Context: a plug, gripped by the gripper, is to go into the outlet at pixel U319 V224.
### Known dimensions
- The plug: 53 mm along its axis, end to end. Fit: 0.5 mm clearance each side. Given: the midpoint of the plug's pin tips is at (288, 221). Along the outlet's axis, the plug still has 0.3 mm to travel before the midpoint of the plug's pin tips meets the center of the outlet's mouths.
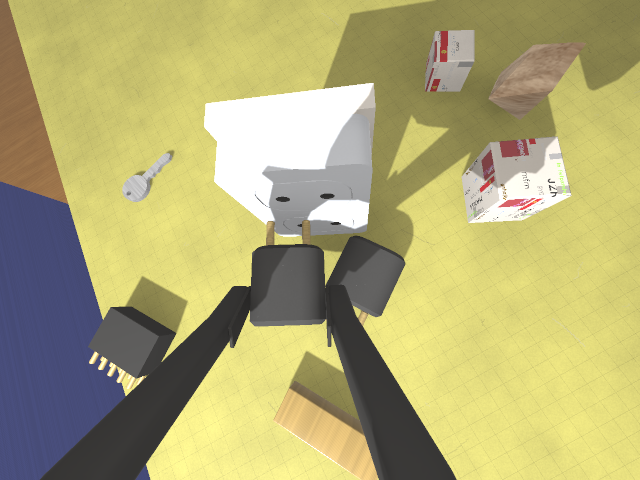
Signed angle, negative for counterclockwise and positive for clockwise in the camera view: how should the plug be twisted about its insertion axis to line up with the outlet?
-8°
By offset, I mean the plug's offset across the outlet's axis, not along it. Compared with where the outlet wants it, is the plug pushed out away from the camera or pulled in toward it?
Pulled in
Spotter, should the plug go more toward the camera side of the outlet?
No
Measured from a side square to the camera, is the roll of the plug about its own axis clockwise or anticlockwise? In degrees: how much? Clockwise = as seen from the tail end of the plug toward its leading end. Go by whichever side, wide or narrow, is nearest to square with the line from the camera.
6° anticlockwise
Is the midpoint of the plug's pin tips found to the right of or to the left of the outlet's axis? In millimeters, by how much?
16.9 mm left
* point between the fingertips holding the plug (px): (288, 293)
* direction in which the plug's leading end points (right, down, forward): [-0.03, -0.96, 0.27]
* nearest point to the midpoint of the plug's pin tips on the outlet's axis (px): (319, 225)
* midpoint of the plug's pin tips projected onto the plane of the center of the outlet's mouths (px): (288, 220)
